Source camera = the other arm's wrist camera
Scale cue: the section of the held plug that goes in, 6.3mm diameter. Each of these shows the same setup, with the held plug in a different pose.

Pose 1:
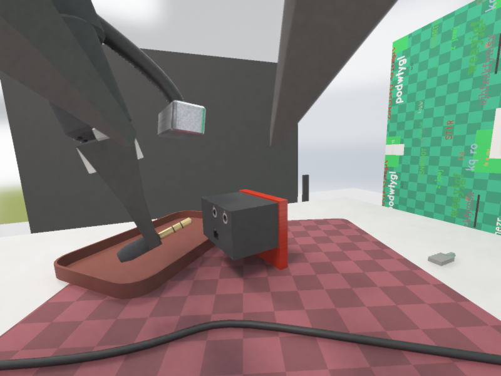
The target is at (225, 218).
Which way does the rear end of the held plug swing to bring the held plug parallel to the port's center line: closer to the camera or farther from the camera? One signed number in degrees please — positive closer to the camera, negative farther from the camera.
5
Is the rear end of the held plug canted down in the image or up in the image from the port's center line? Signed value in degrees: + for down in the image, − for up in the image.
18
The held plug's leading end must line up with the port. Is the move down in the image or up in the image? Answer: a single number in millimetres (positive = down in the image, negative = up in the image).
4.1
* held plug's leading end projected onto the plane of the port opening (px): (219, 214)

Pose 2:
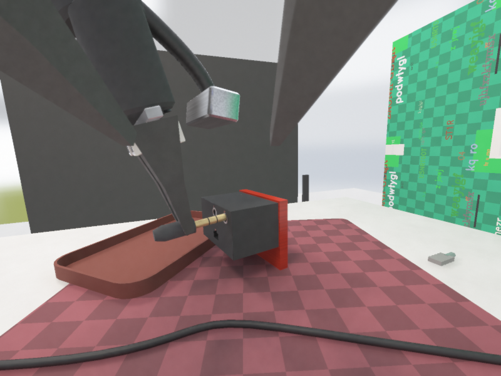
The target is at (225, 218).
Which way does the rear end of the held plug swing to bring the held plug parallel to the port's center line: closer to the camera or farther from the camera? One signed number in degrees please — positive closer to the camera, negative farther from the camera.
1
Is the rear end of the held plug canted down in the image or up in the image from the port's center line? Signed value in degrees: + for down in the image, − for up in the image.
4
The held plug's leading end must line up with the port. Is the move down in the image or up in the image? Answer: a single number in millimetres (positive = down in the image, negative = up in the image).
1.4
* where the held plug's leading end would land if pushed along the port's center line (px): (225, 216)

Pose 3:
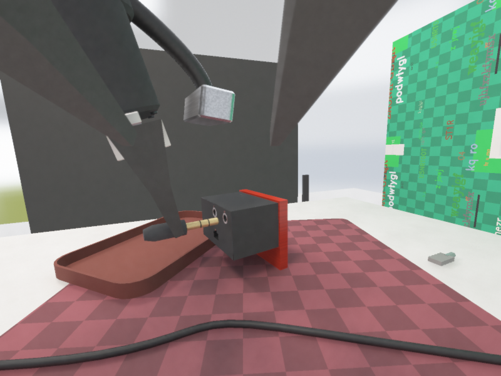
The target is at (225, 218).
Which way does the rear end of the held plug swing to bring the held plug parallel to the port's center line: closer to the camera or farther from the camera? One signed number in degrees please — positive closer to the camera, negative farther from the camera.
0
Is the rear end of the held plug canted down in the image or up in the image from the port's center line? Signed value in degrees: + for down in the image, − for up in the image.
0
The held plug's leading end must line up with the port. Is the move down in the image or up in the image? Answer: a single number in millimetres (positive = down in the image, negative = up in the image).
-0.9
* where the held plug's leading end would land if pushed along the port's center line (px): (224, 219)

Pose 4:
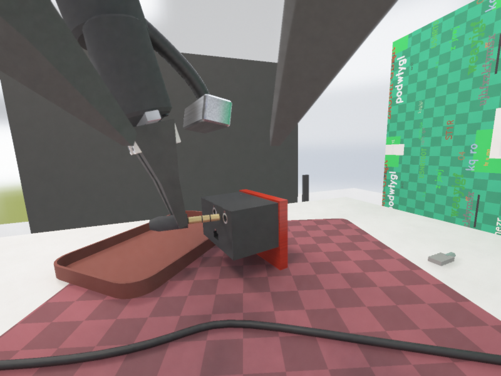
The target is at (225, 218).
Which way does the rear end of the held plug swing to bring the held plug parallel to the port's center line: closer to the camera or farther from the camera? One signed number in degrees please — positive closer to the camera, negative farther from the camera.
12
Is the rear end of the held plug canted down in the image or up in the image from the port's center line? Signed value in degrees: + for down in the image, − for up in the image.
-4
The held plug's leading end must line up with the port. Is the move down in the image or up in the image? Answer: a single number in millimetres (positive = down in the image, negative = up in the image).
2.1
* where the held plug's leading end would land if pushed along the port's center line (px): (221, 216)

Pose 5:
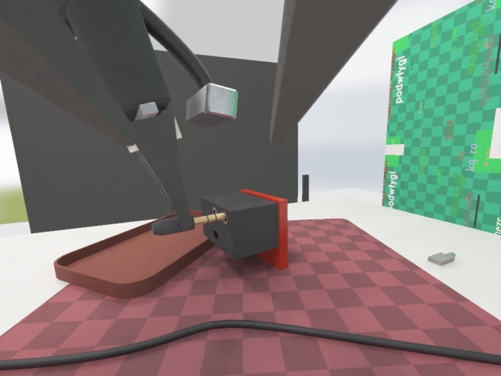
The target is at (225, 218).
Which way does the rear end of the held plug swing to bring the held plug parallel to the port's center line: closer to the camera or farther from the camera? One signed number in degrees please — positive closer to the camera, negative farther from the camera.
2
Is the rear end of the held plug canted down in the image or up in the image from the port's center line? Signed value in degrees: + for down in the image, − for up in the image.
0
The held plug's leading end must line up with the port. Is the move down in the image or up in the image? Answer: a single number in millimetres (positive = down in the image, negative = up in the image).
2.2
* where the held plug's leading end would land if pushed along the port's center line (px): (224, 215)

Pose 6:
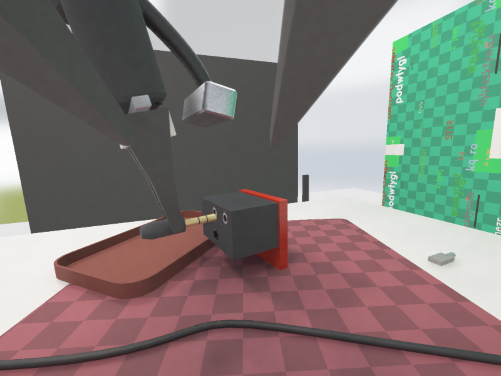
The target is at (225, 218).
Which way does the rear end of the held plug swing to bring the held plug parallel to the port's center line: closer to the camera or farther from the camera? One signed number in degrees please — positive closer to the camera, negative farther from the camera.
-5
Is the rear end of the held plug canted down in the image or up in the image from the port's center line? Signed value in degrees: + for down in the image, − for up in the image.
1
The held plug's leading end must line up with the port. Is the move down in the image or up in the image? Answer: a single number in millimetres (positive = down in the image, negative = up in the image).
2.8
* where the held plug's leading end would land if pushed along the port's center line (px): (225, 215)

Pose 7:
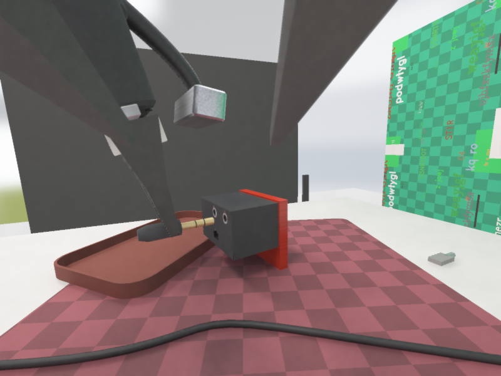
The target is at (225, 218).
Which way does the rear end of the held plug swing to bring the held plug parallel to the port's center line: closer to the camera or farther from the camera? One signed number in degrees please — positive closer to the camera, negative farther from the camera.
0
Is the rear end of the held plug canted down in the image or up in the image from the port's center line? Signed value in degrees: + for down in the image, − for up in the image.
0
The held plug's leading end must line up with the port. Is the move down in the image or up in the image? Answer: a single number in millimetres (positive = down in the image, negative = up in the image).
0.0
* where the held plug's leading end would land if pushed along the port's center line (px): (225, 218)

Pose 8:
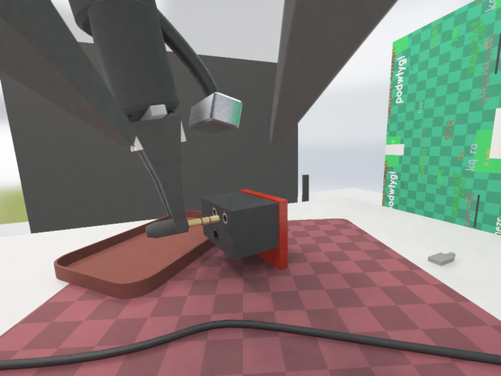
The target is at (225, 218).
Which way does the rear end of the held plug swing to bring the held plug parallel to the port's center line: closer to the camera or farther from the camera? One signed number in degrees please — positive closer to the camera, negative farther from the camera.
1
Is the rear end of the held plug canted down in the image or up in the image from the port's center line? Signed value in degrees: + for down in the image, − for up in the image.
0
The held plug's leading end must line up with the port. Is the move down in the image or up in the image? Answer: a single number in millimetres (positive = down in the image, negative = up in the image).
1.0
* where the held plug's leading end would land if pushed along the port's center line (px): (223, 217)
